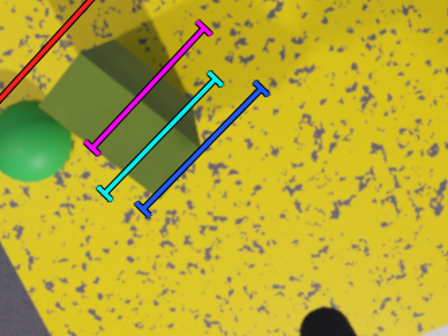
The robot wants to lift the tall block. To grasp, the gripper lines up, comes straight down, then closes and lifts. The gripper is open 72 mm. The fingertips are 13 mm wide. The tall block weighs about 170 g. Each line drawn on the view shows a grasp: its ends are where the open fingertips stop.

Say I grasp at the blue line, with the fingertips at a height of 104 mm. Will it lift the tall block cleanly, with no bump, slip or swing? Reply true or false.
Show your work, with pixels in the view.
Open fingertips: [142, 209] and [261, 88]
Way in: clear.
The fingers overlap it by 21 mm from their tips.
They meet a corner or a slope.
That's too steep for friction to hold.
Answer: false
